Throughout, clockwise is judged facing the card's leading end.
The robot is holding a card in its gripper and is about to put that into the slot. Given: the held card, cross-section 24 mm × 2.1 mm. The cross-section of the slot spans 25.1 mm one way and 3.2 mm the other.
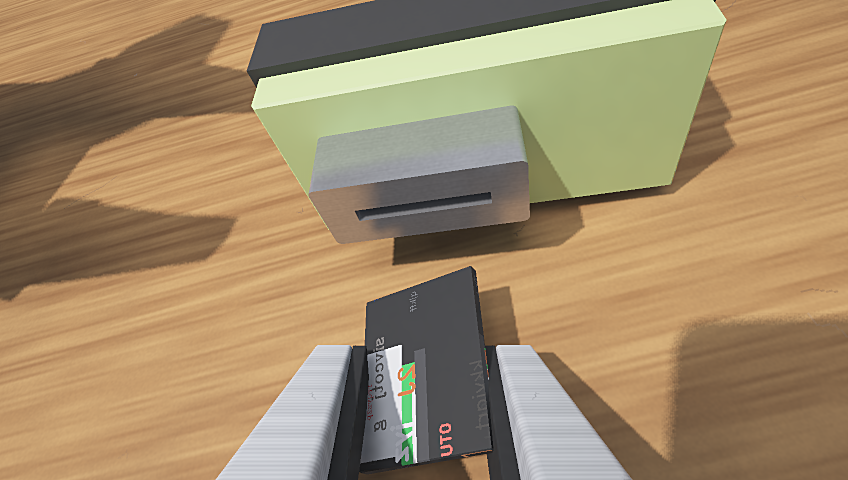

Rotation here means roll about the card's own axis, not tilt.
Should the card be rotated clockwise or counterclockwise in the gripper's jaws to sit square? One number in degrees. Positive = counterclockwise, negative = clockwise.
32

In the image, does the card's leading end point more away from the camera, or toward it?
away
